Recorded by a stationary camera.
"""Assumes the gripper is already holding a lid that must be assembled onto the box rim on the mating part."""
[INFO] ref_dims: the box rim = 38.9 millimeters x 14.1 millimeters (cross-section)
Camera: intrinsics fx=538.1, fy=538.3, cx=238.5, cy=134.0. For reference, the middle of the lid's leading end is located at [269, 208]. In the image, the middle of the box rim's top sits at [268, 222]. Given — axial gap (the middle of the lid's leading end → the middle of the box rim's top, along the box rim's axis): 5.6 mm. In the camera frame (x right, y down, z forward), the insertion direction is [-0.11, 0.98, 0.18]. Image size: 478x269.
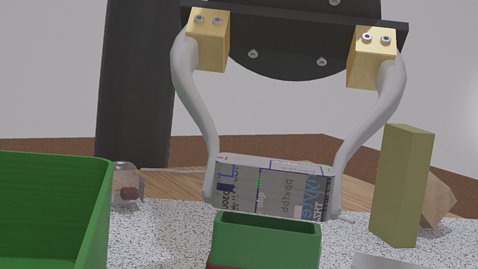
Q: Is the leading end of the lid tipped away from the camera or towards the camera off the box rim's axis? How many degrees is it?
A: 0°
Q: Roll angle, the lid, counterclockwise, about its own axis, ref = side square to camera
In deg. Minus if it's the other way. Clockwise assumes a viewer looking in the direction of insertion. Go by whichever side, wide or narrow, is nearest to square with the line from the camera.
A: 1
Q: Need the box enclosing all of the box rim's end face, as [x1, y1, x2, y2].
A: [213, 209, 322, 236]
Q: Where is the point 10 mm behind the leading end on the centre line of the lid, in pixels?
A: [273, 181]
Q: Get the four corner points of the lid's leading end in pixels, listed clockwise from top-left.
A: [215, 193], [326, 208], [329, 223], [209, 207]
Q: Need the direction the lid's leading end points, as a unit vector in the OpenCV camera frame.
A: [-0.11, 0.98, 0.18]
